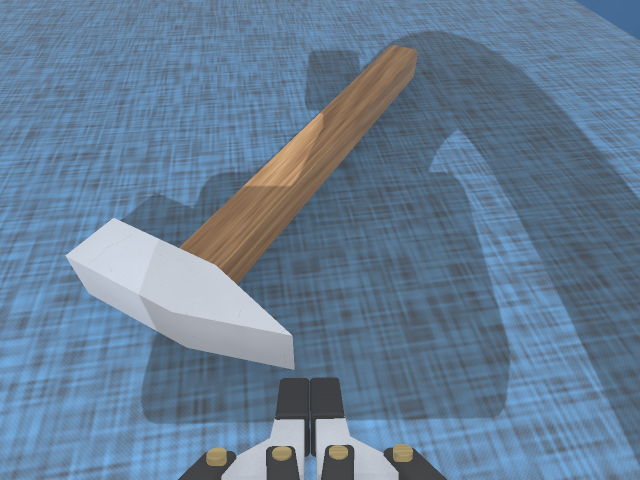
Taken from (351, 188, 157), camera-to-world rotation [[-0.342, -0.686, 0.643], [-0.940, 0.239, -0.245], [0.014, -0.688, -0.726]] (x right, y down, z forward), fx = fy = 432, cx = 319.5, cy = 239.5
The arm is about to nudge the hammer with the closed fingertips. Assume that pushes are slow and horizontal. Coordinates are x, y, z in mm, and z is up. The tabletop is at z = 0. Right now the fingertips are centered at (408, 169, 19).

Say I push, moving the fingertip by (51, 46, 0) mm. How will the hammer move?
It slides along with almost no turn.

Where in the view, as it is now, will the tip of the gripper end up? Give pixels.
(148, 313)

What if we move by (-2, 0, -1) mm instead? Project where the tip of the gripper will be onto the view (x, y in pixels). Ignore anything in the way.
(311, 402)

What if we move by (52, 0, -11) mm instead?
(269, 294)

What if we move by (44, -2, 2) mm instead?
(278, 288)
